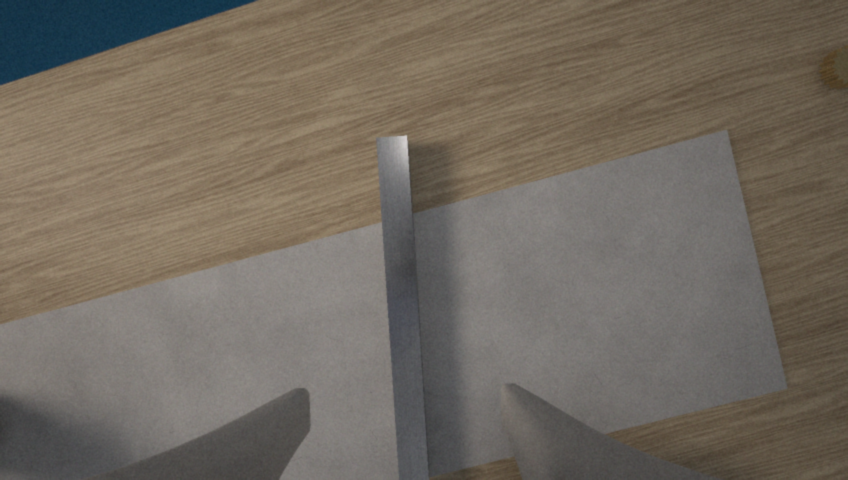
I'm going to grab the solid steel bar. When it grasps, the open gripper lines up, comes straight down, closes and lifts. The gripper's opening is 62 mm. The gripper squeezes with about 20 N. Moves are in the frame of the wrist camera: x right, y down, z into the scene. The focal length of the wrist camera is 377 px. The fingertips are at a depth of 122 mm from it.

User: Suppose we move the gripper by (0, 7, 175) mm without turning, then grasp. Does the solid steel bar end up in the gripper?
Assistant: Yes.
